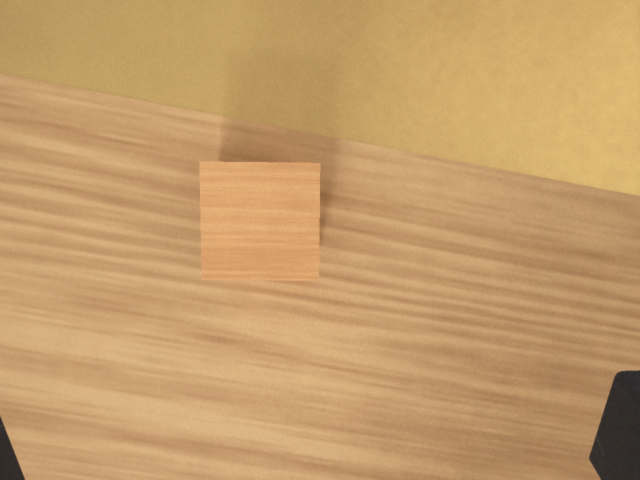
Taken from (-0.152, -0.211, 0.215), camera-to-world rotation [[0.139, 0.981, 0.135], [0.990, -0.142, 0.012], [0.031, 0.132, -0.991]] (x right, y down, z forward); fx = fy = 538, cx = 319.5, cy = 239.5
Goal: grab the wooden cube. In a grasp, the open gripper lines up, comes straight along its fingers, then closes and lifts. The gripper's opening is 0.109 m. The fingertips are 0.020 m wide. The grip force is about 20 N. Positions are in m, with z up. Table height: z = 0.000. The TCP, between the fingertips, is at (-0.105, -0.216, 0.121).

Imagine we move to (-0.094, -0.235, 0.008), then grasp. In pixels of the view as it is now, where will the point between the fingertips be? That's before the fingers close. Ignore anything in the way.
(263, 324)

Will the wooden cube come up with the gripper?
No.

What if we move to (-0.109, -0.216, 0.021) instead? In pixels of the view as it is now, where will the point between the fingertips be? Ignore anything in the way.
(305, 288)
